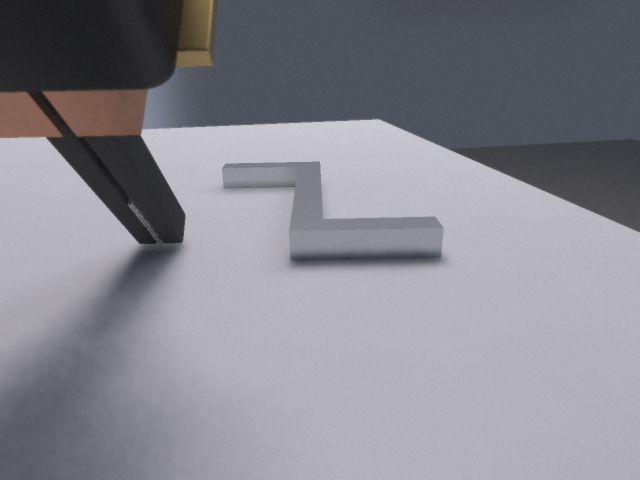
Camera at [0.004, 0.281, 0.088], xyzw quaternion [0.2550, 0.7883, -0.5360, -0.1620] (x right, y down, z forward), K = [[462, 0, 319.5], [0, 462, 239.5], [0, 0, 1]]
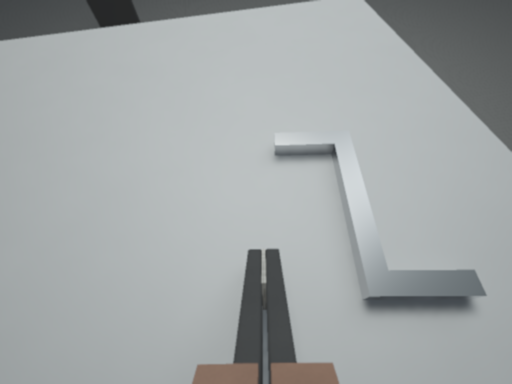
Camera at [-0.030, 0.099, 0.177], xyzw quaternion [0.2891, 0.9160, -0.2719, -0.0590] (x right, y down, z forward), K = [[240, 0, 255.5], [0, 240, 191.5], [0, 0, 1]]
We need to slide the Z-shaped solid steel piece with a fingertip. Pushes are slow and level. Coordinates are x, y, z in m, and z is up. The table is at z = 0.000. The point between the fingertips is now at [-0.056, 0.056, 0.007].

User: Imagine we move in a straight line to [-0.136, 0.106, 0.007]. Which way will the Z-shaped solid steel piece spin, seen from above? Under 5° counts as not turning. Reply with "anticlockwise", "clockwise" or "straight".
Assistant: anticlockwise
